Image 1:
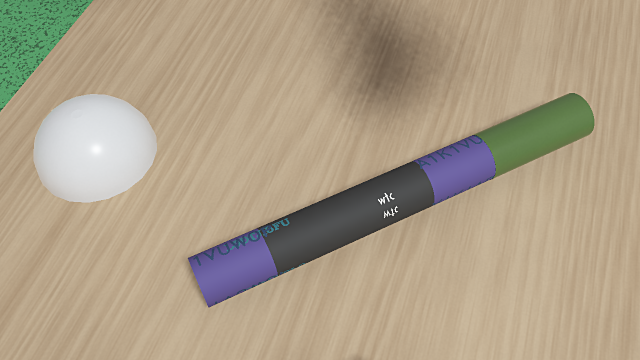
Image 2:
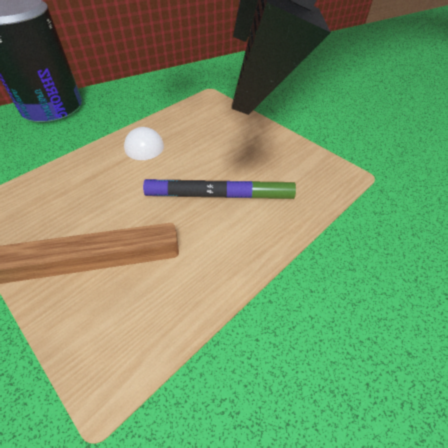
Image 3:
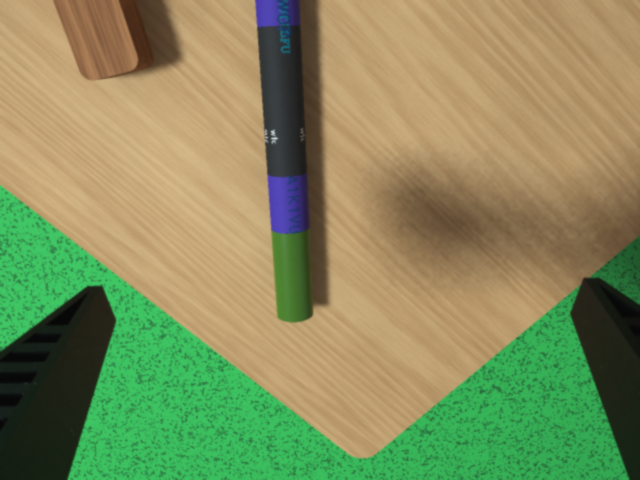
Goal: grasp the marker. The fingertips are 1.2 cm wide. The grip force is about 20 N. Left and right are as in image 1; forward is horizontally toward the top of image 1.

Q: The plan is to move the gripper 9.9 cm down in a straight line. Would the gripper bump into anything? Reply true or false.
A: false
